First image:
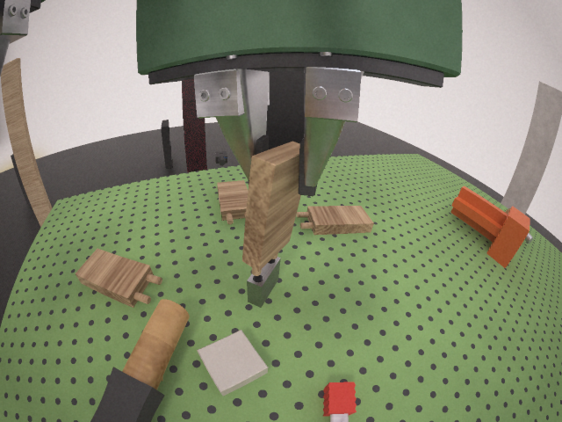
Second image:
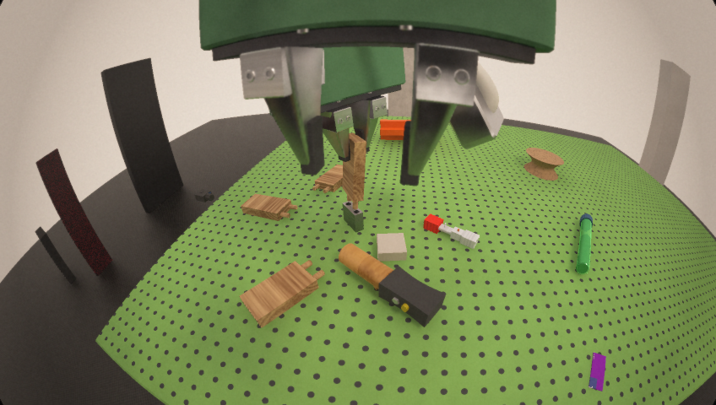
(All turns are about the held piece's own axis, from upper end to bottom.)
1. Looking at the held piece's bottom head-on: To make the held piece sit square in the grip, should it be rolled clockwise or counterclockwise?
Clockwise

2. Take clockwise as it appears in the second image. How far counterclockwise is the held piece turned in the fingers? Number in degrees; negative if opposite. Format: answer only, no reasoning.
-19
